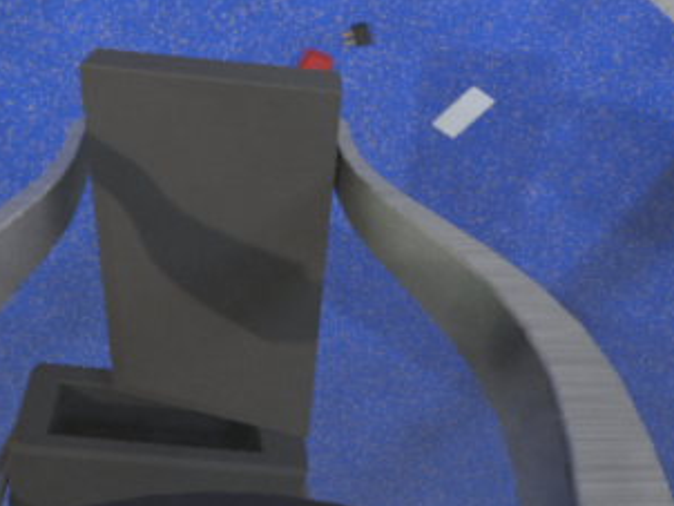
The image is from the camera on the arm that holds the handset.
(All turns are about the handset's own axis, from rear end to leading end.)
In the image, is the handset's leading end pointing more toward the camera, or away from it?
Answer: away
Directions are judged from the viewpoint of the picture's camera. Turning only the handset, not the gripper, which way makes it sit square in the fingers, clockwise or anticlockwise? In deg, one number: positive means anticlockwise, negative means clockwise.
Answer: 12
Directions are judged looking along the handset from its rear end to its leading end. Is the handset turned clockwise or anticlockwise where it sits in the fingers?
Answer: clockwise
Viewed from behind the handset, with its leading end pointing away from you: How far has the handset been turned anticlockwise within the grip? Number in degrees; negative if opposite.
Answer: -12
